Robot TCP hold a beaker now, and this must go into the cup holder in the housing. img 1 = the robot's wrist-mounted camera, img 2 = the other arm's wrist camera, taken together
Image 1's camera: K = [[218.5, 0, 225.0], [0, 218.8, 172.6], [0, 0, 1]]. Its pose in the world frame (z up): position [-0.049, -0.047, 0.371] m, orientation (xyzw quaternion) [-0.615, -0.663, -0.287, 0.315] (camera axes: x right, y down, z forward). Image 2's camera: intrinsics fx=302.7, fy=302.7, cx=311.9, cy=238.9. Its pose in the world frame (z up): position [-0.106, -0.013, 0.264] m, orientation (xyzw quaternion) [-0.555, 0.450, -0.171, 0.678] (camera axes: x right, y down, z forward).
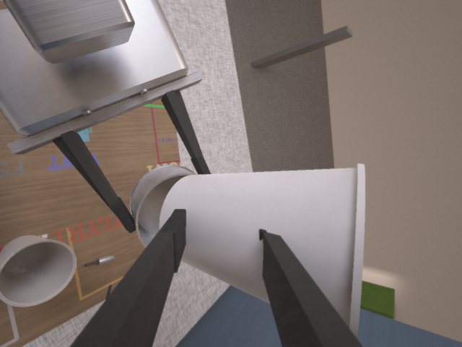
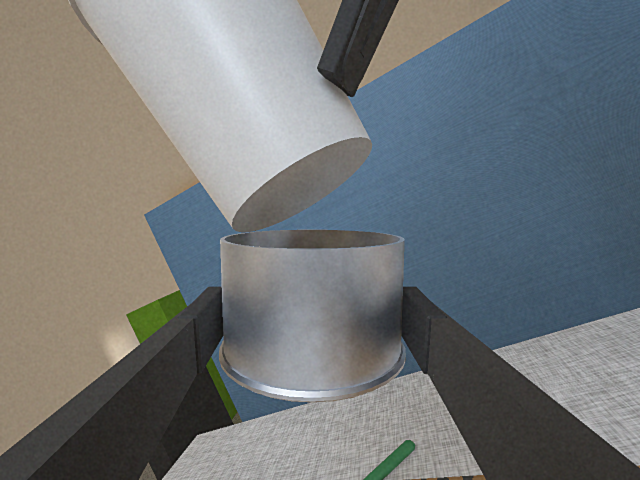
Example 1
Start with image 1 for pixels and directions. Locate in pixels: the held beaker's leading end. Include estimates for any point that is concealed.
(190, 216)
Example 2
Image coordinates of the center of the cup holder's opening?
(183, 217)
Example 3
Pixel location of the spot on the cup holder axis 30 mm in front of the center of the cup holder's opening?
(199, 236)
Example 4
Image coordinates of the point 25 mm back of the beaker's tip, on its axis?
(228, 223)
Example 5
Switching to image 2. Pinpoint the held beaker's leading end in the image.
(303, 190)
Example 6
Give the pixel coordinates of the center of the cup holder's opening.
(312, 236)
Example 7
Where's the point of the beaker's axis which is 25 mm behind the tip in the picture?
(261, 122)
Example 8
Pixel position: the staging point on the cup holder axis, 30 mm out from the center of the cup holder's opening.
(312, 138)
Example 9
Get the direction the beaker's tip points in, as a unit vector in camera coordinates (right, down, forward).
[0.51, 0.85, -0.12]
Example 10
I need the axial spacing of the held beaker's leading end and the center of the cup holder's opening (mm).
14.1 mm
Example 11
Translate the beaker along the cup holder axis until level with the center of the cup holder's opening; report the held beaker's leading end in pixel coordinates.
(304, 238)
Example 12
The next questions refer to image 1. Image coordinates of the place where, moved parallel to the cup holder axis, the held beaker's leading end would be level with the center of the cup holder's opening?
(183, 208)
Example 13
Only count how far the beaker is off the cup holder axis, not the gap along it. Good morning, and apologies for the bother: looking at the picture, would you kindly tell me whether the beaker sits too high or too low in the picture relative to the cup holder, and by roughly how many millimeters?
Too high, by 5.4 mm
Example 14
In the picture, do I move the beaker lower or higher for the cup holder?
Move it lower in the picture.
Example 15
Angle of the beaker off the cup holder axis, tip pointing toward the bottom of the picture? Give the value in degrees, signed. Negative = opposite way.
1
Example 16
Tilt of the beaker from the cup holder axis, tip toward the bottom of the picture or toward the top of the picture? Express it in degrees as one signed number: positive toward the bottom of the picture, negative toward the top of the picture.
1
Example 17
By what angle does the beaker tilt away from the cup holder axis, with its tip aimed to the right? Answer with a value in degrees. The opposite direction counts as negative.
-34
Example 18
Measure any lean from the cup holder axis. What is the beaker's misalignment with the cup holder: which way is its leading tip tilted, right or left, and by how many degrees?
Left, 34 degrees
